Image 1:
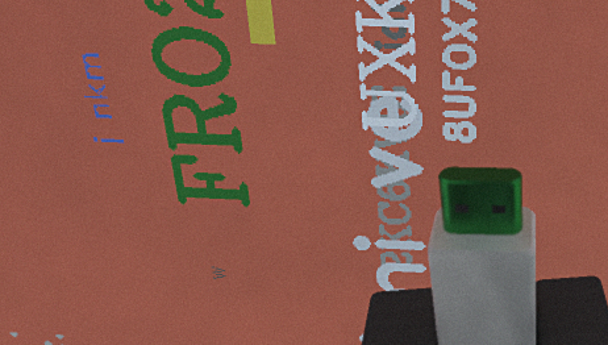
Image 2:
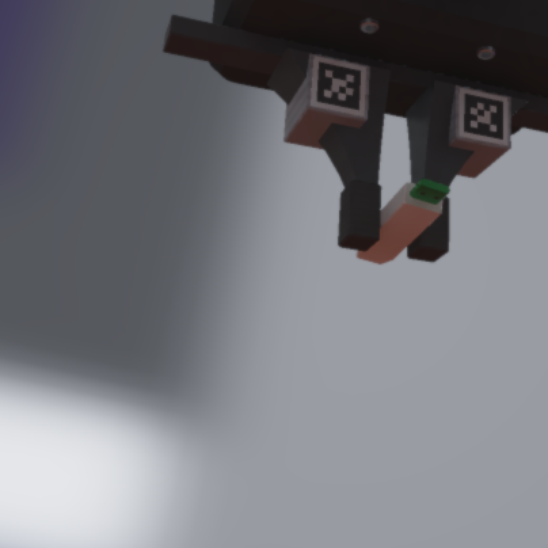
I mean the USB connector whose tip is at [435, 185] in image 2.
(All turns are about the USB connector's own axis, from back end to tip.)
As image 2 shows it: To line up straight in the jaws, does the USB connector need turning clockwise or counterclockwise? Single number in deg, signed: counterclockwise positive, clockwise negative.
7
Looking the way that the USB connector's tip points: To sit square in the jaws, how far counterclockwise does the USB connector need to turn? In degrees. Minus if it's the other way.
-7
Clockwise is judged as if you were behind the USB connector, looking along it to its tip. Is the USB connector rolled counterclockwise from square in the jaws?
Yes
